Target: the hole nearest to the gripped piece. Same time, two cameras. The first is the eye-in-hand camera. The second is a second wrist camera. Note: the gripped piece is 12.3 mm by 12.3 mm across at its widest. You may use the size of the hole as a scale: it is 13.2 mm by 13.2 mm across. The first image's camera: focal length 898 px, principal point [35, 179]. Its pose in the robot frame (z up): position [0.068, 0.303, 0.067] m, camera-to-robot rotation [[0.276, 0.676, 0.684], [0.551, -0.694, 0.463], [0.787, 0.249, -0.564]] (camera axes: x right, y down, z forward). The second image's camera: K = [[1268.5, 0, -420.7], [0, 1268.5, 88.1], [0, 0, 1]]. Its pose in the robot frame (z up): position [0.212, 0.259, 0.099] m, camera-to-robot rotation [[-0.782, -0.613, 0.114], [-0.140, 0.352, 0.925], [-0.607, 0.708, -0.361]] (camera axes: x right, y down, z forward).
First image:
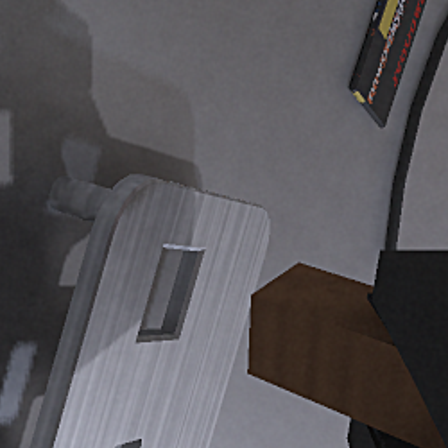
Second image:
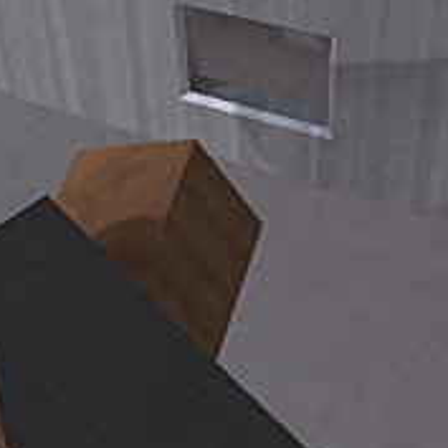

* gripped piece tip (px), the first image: [273, 317]
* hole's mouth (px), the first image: [171, 293]
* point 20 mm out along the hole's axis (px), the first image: [301, 341]
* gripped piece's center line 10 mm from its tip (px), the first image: [340, 342]
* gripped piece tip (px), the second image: [167, 186]
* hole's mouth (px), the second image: [252, 71]
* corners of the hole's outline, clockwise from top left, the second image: [180, 8], [328, 41], [325, 133], [186, 96]
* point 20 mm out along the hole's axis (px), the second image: [162, 223]
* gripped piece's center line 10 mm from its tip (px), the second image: [134, 270]
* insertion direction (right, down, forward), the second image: [0.61, -0.71, 0.36]
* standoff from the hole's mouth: 15 mm
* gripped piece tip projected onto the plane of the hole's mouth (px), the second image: [233, 76]
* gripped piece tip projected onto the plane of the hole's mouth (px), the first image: [180, 283]

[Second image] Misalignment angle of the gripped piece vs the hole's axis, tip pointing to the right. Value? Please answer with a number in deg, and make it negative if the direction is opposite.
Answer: -7

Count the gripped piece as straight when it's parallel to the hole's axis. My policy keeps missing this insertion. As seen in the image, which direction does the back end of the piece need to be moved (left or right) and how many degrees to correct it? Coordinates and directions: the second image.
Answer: Left, 7 degrees

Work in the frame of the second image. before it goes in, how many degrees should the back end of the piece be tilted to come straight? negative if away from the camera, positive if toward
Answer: -2°

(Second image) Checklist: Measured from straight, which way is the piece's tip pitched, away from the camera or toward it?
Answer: The tip is pitched 2° away from the camera.

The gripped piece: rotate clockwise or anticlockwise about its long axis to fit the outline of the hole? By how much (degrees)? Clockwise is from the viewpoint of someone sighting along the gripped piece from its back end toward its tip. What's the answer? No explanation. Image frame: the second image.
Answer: 26 deg clockwise

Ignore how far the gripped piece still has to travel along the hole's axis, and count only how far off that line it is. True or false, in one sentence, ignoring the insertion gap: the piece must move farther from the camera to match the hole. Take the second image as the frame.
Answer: False, it must not move farther from the camera.
